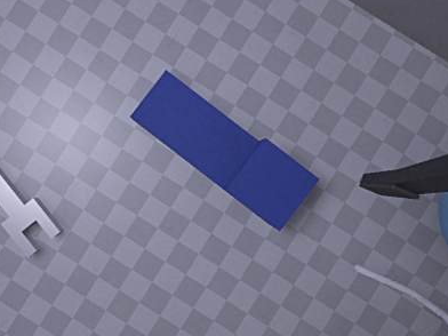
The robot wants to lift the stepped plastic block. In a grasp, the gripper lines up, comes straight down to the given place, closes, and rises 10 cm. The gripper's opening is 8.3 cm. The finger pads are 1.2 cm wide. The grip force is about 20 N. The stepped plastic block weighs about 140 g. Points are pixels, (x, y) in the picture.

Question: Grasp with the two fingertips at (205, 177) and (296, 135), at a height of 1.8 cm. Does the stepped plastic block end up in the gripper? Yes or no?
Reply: No
